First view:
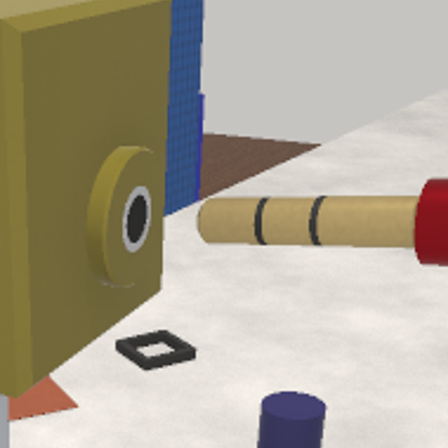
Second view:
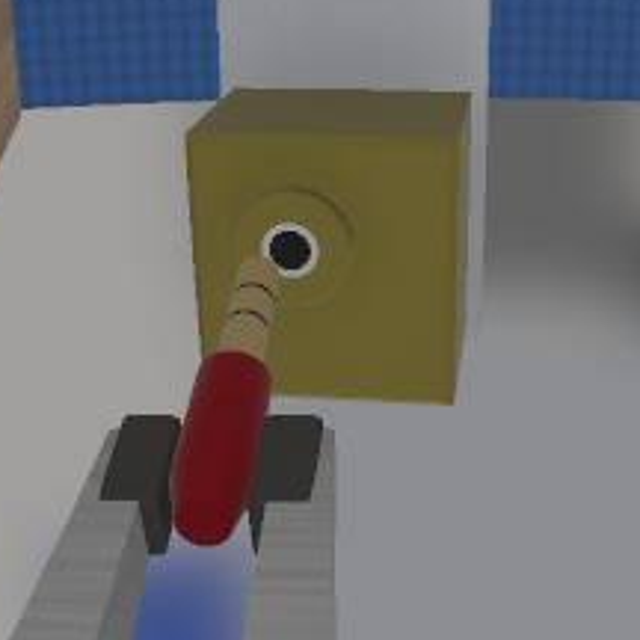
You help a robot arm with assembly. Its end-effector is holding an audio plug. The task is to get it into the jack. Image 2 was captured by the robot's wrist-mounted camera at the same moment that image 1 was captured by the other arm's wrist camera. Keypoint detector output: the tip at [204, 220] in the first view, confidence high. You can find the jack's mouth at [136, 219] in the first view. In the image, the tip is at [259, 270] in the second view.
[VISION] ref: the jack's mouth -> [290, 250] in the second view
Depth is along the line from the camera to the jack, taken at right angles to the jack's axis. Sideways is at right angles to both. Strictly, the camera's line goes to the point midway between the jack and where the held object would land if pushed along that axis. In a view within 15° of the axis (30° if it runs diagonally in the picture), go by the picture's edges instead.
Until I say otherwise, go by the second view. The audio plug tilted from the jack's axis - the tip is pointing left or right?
left

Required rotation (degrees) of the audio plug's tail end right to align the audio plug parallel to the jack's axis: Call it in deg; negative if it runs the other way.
-9

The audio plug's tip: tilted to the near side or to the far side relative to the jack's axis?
near side
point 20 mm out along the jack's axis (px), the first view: [274, 235]
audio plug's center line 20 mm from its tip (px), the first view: [346, 221]
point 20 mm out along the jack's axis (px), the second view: [262, 299]
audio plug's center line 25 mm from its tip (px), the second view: [238, 361]
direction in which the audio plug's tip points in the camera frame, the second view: [0.00, -0.59, 0.81]
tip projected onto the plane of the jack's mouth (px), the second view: [272, 250]
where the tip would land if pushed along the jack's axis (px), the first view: [145, 213]
